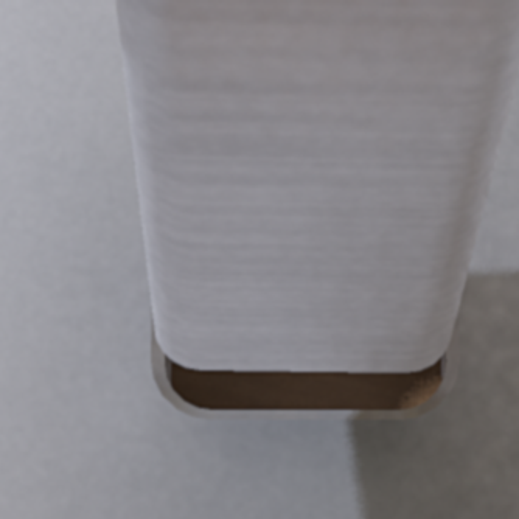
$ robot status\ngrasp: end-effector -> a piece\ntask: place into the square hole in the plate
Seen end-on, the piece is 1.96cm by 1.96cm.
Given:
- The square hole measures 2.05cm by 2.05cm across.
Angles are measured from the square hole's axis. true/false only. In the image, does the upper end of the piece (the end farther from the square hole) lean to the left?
false
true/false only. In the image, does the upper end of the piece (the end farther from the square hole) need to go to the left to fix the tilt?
true
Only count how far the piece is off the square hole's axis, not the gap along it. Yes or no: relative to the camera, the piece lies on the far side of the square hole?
No
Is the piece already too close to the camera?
Yes
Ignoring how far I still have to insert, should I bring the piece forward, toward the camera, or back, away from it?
I should bring it back.
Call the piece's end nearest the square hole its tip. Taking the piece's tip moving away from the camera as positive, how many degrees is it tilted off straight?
-7.8°
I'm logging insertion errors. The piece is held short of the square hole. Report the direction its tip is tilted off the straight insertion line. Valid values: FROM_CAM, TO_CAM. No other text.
TO_CAM
